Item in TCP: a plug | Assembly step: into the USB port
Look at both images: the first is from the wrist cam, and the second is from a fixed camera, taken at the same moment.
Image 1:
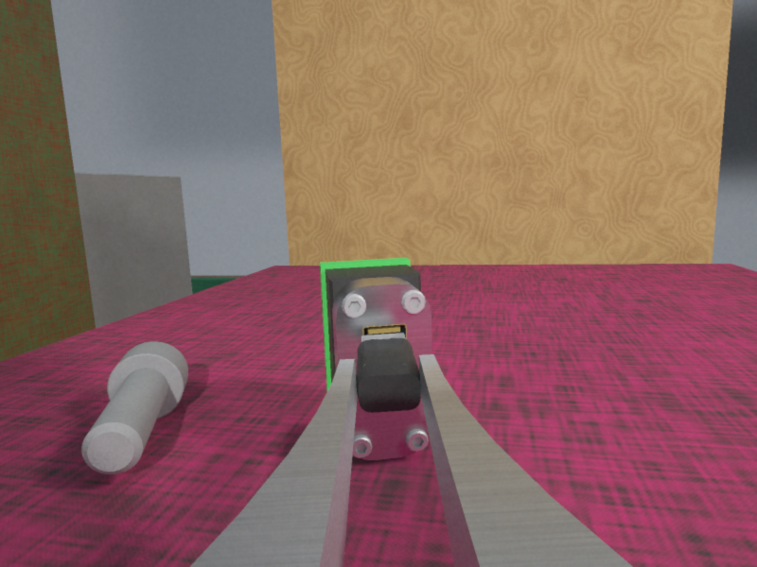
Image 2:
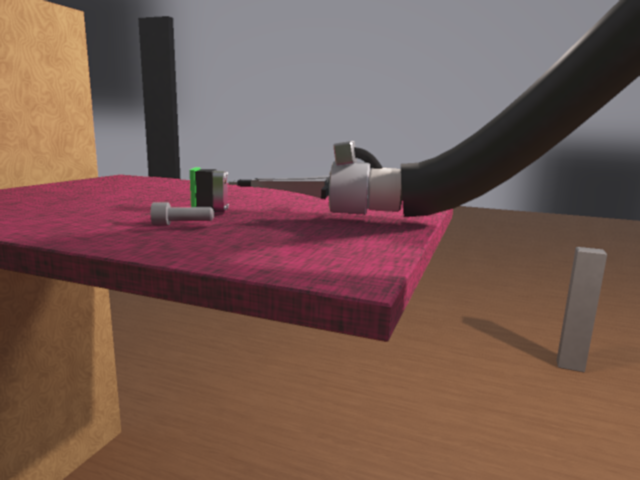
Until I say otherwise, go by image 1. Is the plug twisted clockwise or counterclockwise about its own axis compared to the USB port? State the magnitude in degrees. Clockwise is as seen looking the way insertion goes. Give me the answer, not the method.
1° counterclockwise

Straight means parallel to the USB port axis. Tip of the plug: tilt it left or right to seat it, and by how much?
Left by 8°

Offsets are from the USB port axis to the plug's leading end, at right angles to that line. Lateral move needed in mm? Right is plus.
1.6 mm

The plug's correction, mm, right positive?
1.6 mm

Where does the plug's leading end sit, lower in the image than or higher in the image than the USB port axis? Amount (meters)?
0.0003 m lower

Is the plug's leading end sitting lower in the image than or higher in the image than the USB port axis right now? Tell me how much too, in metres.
0.0003 m lower
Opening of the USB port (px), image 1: [384, 334]
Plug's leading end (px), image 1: [383, 341]
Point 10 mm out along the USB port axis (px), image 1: [391, 343]
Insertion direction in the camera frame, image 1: [-0.16, -0.17, 0.97]
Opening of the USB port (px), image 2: [225, 182]
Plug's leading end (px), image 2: [229, 182]
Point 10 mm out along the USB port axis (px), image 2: [232, 182]
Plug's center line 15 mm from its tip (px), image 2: [240, 182]
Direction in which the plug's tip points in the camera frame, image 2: [-0.99, -0.05, 0.11]
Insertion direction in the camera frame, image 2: [-1.00, -0.02, -0.02]
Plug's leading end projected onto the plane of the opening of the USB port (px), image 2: [225, 182]
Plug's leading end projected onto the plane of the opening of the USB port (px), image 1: [379, 335]
